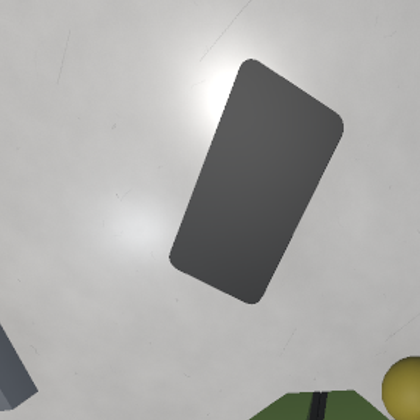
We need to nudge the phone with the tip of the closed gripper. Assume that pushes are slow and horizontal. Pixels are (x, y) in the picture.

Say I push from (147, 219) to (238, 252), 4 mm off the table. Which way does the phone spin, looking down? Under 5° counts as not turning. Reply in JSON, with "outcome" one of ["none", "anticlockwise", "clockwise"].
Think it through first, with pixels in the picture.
In the picture, it goes mostly right.
The center of mass is at (253, 196).
The push's line passes below the center of mass.
Pushing right, below the center of mass, turns it counterclockwise.
Answer: {"outcome": "anticlockwise"}
